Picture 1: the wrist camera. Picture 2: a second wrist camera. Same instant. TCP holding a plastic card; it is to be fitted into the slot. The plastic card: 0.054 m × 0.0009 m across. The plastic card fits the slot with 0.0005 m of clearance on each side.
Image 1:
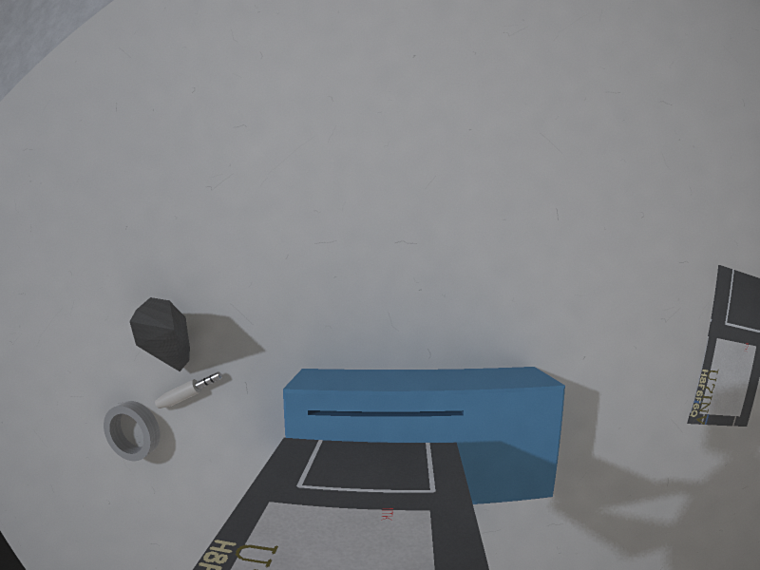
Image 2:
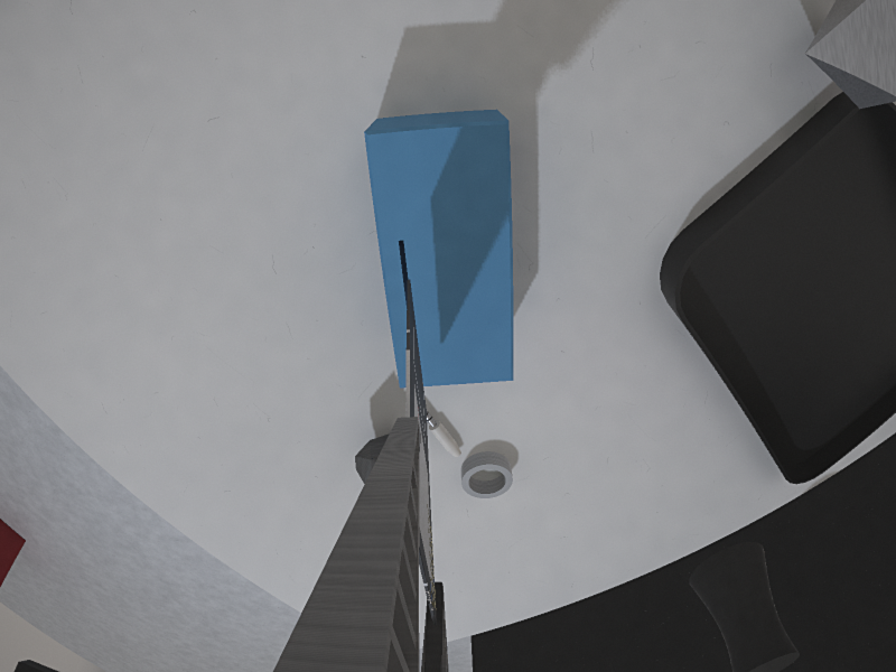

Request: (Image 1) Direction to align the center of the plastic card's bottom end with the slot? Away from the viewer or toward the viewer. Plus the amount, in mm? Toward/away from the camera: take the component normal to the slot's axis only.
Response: 3.6 mm toward

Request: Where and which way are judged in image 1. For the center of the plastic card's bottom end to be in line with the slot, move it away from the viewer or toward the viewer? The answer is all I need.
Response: toward

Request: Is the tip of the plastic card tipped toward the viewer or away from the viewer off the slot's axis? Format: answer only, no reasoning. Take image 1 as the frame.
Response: toward

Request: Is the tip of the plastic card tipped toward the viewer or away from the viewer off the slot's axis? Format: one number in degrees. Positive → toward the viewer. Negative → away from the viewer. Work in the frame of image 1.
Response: +2.6

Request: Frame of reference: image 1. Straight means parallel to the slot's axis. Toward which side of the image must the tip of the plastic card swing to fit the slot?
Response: Left

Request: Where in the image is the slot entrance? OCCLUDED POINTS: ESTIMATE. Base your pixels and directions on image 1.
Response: x=385, y=414

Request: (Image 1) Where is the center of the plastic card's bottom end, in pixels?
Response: x=368, y=443

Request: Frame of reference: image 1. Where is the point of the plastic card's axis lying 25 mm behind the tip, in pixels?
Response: x=360, y=482

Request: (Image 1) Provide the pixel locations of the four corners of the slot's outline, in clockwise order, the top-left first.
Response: x=309, y=410, x=462, y=410, x=461, y=415, x=309, y=415

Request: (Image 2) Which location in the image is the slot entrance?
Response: x=409, y=310

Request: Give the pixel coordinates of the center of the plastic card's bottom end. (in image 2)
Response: x=417, y=349

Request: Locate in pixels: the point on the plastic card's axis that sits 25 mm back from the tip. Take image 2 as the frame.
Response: x=418, y=397

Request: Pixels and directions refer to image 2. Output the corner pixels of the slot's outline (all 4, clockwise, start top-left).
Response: x=398, y=242, x=403, y=241, x=419, y=369, x=414, y=369

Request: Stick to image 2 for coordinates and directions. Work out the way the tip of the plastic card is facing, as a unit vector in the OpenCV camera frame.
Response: [-0.06, -0.55, 0.83]

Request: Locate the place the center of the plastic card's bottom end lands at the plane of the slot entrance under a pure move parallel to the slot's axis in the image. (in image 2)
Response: x=419, y=321

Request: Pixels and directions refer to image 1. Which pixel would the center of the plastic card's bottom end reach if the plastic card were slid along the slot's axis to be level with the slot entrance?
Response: x=371, y=422

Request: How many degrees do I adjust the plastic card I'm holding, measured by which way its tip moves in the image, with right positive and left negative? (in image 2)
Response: 2.9°

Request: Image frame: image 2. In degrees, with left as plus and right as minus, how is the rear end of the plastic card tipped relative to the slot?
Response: -2.9°

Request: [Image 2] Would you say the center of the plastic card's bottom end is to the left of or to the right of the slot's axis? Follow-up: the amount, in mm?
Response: 4.1 mm right

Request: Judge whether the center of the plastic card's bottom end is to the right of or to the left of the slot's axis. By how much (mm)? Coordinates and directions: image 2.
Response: 4.1 mm right
